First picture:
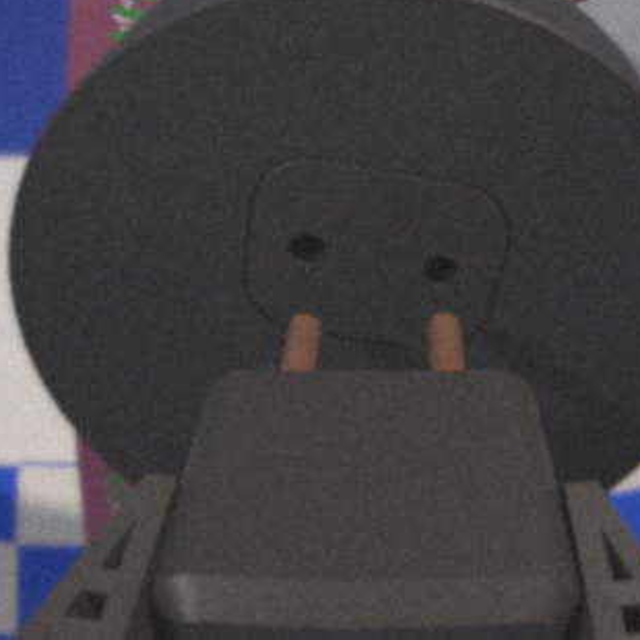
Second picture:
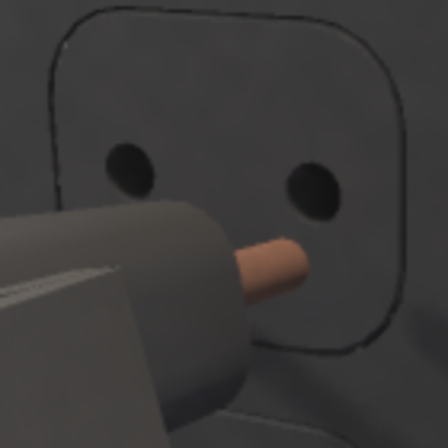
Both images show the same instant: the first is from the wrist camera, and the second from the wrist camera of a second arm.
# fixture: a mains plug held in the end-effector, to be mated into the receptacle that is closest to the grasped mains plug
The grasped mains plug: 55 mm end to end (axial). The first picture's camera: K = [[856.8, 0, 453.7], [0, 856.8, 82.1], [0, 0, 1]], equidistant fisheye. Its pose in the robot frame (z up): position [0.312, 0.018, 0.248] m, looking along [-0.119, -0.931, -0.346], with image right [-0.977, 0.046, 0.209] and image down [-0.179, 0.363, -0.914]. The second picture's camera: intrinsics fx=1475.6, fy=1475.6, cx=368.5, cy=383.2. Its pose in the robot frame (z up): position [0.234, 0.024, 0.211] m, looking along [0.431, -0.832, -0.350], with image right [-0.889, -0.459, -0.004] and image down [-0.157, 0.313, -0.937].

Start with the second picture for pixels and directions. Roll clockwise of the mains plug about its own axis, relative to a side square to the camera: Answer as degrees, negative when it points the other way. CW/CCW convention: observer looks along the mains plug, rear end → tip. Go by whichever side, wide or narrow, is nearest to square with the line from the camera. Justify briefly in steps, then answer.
Across its tip, its midline runs from [189, 247] to [197, 296]
Square to the camera, that would run from [186, 248] to [200, 295]
So it's rolled about 9° clockwise
Answer: 9

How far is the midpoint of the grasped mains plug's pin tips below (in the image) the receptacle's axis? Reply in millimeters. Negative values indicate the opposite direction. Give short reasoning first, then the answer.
Tip at [193, 272], receptacle at [218, 182]
Gap along the axis ≈ 6.4 mm
Pushed straight in, it lands at [233, 254]
Its miss has a component of 71.5 px toward the bottom of the picture
Scale that way ≈ 11.45 px/mm
Offset = 71.5 / 11.45 = 6.2 mm
Answer: 6.2

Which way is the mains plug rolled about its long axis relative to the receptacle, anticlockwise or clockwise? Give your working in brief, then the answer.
Across its tip, its midline runs from [189, 247] to [197, 296]
Matched to the receptacle, that would run from [193, 247] to [193, 296]
So it's rolled about 11° anticlockwise
Answer: Anticlockwise

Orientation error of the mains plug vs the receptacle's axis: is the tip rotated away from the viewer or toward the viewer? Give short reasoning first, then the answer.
If it were straight, the mains plug would be seen about 38° from end-on
It's seen about 36° from end-on
Its rear end leans 38 - 36 = 2° toward the viewer, so its tip points away from the viewer
Answer: Away

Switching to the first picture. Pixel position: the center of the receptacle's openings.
[374, 261]

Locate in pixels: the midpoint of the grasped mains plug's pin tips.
[374, 325]

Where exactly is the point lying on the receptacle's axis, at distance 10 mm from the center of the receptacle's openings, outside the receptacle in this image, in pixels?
[371, 303]

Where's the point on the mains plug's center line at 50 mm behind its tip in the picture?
[366, 611]

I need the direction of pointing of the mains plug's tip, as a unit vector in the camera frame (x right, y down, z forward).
[-0.06, -0.28, 0.96]

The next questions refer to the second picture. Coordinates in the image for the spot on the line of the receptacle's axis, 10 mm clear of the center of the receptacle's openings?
[152, 207]

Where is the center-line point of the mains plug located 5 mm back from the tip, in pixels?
[159, 281]

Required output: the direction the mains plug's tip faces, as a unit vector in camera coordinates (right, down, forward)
[0.46, -0.23, 0.86]

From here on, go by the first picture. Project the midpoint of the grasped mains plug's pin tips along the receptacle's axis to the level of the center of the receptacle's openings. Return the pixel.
[375, 298]

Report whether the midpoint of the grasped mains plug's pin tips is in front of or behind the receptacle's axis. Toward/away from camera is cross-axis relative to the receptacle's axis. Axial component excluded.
Behind

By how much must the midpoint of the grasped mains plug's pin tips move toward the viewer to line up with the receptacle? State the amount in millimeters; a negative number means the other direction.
6.4

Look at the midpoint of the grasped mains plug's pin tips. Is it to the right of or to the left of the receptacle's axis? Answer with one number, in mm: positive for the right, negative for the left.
0.5
